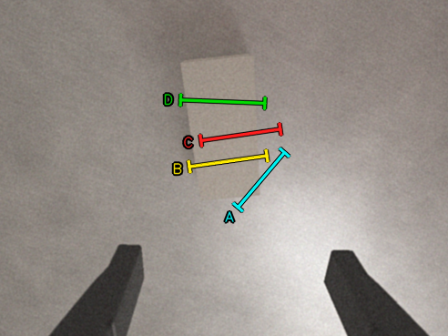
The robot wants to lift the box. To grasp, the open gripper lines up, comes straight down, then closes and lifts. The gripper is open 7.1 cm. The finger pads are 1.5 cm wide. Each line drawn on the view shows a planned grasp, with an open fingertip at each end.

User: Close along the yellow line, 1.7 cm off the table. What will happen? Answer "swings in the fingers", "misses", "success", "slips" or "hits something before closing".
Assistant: success
